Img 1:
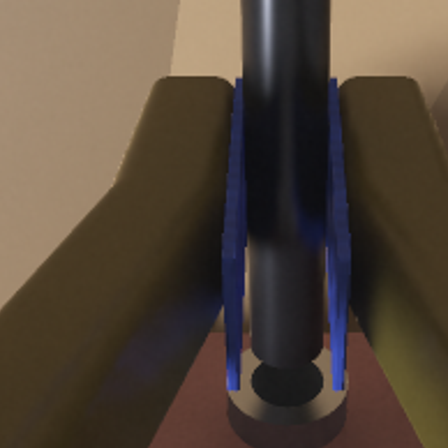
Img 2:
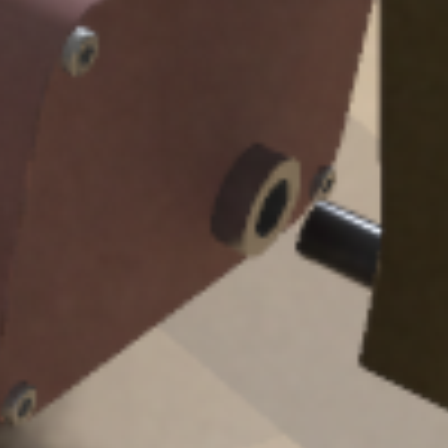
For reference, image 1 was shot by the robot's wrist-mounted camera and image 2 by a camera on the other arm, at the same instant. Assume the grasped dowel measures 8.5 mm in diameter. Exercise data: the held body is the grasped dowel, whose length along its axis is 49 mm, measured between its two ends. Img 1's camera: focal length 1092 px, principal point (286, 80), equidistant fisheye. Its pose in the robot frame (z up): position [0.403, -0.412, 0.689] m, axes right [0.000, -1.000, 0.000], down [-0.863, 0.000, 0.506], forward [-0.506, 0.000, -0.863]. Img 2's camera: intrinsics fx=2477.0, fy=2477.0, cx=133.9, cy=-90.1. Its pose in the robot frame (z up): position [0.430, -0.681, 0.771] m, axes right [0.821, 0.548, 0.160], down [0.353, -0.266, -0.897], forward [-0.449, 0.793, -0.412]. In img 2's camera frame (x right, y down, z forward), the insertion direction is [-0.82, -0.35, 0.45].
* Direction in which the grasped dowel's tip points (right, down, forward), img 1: [0.00, 0.86, 0.51]
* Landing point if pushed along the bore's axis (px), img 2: (273, 208)
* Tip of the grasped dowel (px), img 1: (286, 342)
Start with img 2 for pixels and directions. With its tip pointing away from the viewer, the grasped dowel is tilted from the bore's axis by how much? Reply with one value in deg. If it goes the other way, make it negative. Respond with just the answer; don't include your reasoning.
-0.1
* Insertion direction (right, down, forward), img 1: [0.00, 0.86, 0.51]
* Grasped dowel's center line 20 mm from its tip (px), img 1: (286, 205)
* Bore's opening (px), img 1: (287, 380)
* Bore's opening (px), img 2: (273, 208)
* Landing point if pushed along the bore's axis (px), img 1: (286, 380)
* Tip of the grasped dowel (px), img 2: (312, 227)
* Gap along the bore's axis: 6.4 mm
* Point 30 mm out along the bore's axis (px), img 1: (287, 177)
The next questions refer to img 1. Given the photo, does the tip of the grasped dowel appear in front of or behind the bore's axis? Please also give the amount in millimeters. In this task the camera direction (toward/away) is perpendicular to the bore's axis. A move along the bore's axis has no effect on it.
0.0 mm
